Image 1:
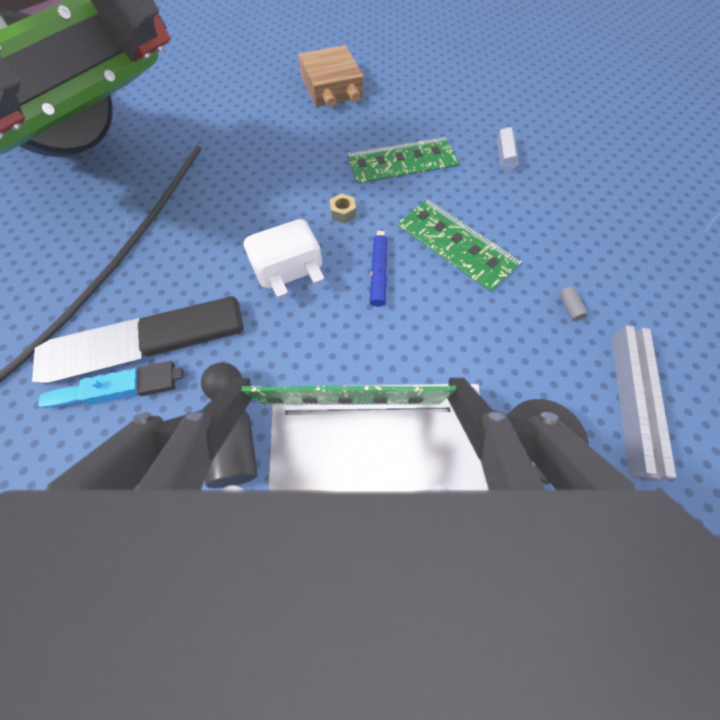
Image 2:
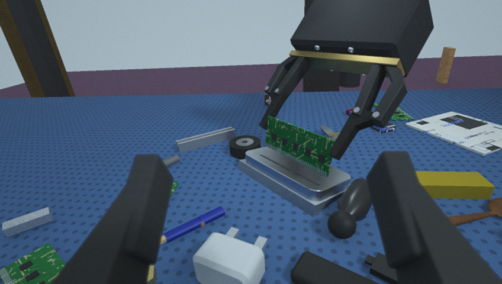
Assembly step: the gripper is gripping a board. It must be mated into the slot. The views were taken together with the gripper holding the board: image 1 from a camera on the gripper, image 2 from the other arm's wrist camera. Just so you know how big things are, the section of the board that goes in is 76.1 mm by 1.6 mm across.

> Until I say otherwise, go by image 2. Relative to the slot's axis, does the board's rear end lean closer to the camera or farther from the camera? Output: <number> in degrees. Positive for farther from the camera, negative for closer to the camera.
-1
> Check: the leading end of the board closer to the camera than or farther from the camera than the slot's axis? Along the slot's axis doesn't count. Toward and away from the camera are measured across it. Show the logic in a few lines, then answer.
Leading end at (293, 159), slot at (286, 168)
Gap along the axis ≈ 12.6 mm
Pushed straight in, it lands at (291, 172)
Its miss has a component of 2.7 px closer to the camera
Scale that way ≈ 0.45 px/mm
Offset = 2.7 / 0.45 = 6.0 mm
Answer: closer
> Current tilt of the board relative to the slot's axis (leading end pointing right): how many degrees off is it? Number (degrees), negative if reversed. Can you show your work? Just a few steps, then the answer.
Leading end at (293, 159)
30 mm back along its center line: (297, 127)
If it were straight, that would be at (297, 127)
The difference has a component of 0.1 px left
At about 1.17 px/mm, that's 0.1 / 1.17 = 0.1 mm
Its rear end leans asin(0.1 / 30) = 0° that way
Answer: 0
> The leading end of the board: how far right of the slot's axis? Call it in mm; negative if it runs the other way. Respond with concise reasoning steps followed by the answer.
Leading end at (293, 159), slot at (286, 168)
Gap along the axis ≈ 12.6 mm
Pushed straight in, it lands at (291, 172)
Its miss has a component of 4.9 px right
Scale that way ≈ 1.09 px/mm
Offset = 4.9 / 1.09 = 4.5 mm
Answer: +4.5
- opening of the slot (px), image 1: (367, 411)
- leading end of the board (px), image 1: (351, 403)
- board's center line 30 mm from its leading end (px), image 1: (348, 388)
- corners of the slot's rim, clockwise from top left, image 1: (287, 409), (448, 407), (448, 412), (287, 415)
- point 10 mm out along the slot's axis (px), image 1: (368, 408)
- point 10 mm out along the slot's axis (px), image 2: (288, 158)
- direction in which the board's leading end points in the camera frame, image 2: [-0.07, 0.93, 0.36]
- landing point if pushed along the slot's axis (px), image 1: (352, 407)
